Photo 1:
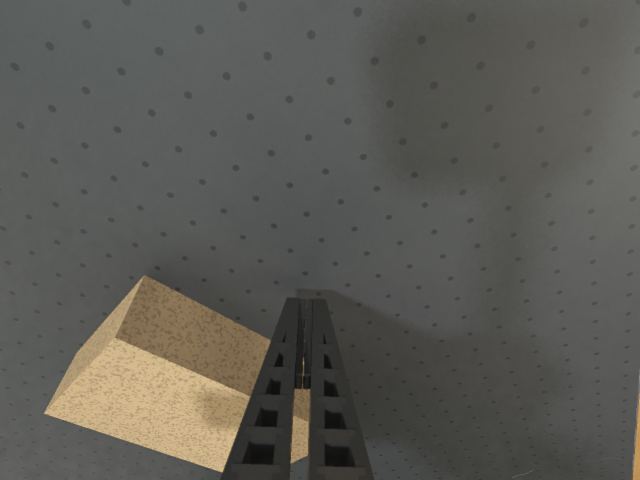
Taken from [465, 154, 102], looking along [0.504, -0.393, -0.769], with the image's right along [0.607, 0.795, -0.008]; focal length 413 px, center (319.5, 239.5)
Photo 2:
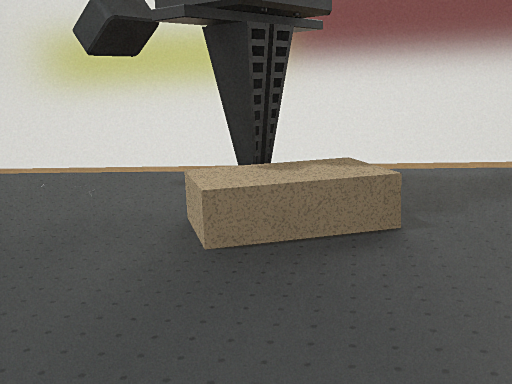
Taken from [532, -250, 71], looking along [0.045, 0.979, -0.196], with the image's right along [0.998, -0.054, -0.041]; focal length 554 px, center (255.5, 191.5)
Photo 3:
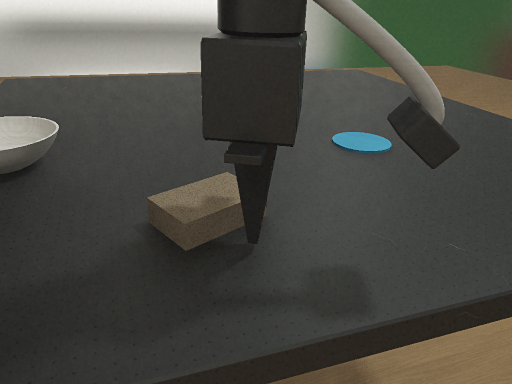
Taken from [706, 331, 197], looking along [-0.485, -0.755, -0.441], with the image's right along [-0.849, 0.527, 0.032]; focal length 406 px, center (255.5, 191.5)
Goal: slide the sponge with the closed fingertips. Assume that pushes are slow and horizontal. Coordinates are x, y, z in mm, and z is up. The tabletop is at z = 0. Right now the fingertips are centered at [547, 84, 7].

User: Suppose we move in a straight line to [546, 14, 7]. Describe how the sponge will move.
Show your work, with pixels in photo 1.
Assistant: The push goes from [306, 305] to [169, 372].
In photo 1, it goes mostly left.
The center of mass is at [206, 393]. Projected to the push's height, it's at [209, 381].
The push's line passes above the center of mass.
Pushing left, above the center of mass, turns it counterclockwise.
Answer: It slides, and turns counterclockwise by about 40° (seen from above).
